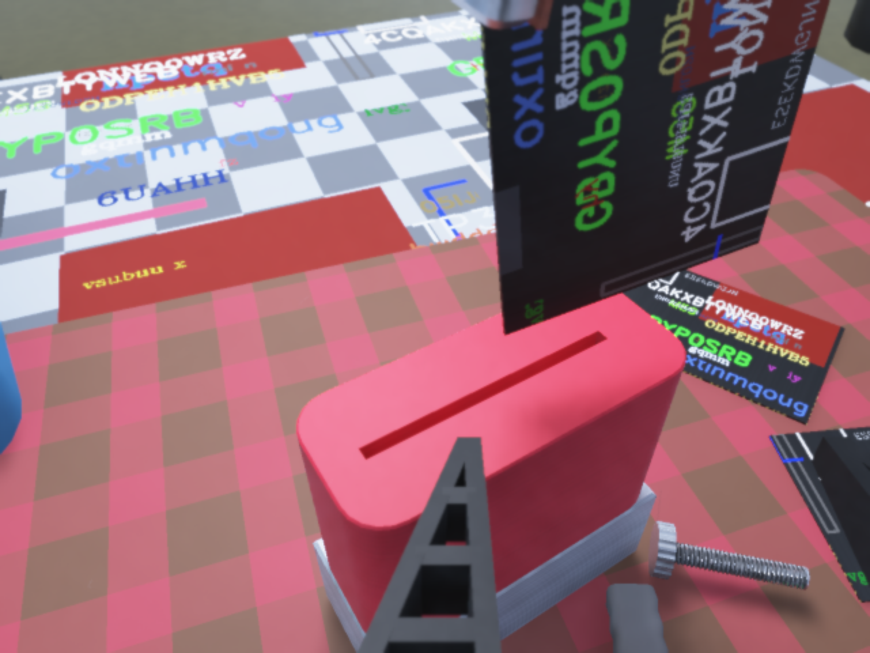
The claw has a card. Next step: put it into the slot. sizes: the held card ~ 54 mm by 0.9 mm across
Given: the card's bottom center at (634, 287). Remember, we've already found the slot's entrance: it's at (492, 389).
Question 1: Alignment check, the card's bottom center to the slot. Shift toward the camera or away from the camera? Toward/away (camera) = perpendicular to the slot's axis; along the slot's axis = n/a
Toward

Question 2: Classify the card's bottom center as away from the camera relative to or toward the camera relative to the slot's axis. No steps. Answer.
Away

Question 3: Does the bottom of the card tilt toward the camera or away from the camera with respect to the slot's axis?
Away

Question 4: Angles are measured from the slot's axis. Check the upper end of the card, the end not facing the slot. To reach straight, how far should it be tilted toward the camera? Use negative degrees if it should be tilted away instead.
-5°

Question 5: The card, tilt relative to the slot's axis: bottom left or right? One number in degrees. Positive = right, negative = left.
5

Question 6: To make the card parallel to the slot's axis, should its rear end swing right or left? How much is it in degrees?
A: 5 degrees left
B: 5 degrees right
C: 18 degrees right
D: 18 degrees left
B

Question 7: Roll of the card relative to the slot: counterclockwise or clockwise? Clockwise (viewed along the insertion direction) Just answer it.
Clockwise

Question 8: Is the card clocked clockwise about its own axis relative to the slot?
Yes
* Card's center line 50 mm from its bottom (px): (667, 26)
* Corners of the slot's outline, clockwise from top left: (358, 448), (598, 330), (608, 338), (365, 460)
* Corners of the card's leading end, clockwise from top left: (510, 330), (749, 243), (752, 246), (512, 334)
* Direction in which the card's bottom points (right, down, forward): [0.12, 0.67, 0.73]
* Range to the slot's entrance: 13.2 cm
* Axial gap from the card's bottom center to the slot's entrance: 14.5 mm
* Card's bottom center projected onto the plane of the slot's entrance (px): (621, 341)
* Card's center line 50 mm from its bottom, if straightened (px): (702, 13)
